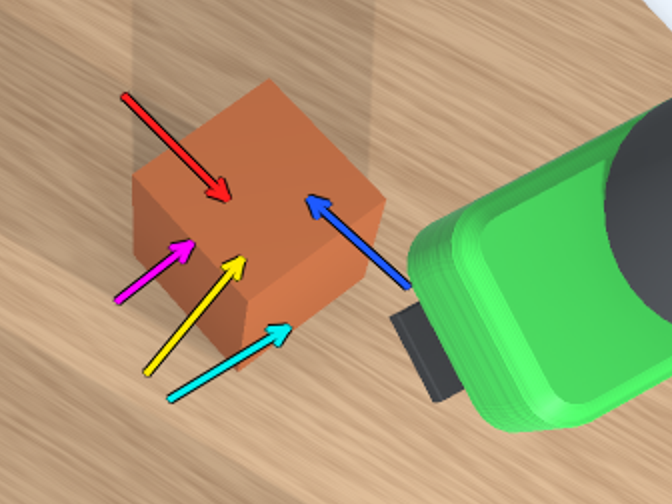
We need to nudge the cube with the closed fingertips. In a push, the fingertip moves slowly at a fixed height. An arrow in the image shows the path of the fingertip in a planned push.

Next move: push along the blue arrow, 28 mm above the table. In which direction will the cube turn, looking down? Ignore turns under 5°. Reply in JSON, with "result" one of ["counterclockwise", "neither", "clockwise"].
{"result": "counterclockwise"}
